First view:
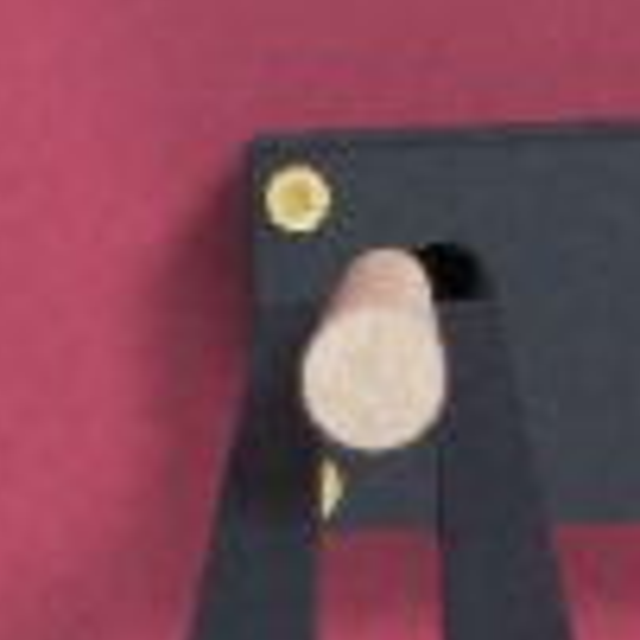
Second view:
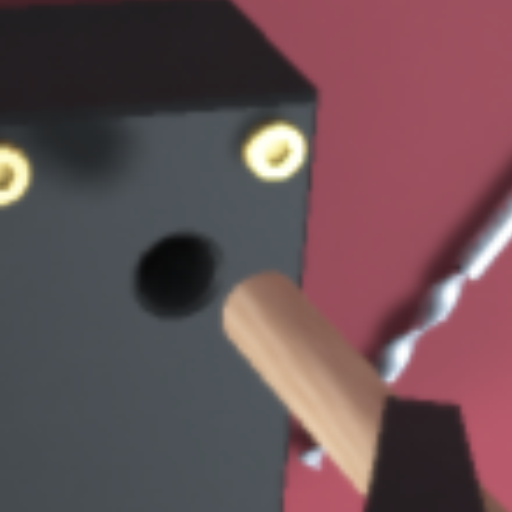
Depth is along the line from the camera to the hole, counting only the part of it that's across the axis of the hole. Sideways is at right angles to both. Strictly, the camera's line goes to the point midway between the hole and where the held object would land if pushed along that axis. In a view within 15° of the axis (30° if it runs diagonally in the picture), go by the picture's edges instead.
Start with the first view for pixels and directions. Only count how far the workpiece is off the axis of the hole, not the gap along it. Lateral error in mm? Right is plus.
-5.9 mm
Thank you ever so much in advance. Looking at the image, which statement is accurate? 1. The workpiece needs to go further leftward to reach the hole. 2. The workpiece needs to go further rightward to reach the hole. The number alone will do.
2
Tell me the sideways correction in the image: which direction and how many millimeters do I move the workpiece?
Right, 5.9 mm
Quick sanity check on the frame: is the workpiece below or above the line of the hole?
Above
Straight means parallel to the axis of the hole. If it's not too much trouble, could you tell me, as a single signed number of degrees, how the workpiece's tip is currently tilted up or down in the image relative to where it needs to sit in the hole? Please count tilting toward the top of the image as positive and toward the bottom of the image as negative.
-3°
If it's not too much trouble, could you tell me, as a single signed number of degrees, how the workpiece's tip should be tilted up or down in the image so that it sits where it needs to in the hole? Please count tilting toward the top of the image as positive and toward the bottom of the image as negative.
+3°
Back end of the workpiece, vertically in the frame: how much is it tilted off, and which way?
3°, up
